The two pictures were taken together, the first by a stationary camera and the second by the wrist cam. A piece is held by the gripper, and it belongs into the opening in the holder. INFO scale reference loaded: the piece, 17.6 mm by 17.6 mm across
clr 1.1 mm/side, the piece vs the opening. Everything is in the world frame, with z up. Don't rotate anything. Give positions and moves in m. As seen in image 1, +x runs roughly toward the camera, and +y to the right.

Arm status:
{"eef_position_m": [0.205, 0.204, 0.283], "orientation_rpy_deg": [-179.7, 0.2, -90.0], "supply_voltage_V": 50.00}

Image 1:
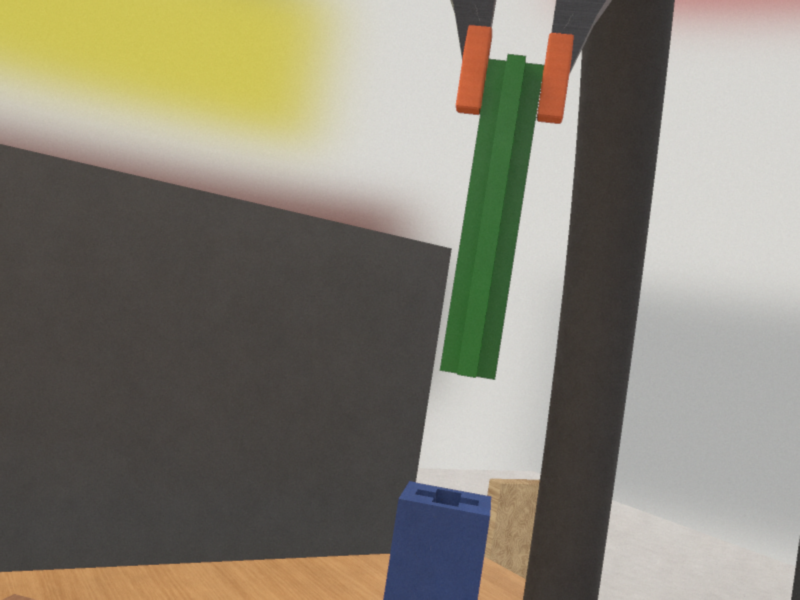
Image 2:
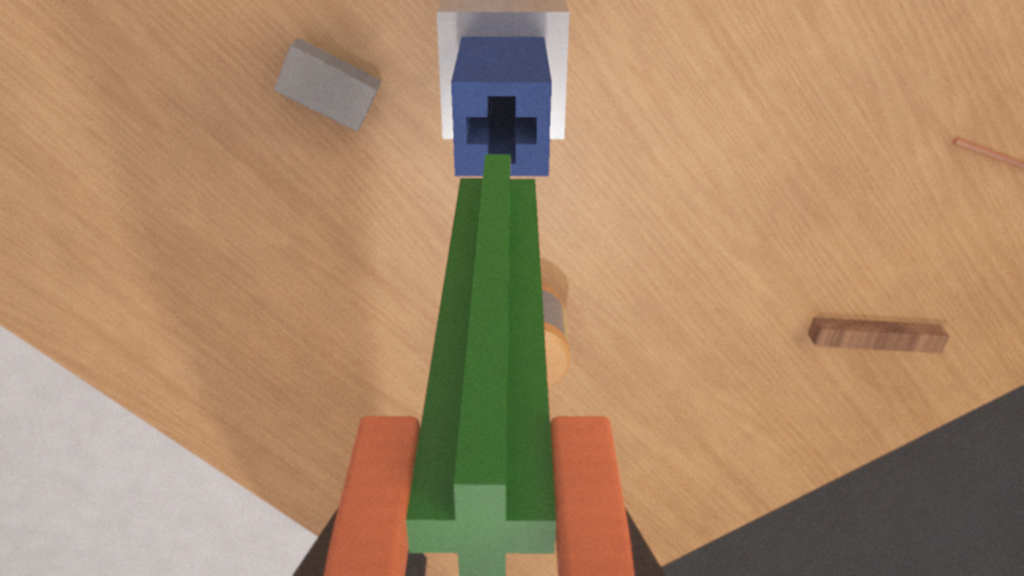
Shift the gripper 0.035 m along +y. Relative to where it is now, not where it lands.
[0.000, 0.035, 0.000]
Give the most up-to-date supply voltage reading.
50.00 V
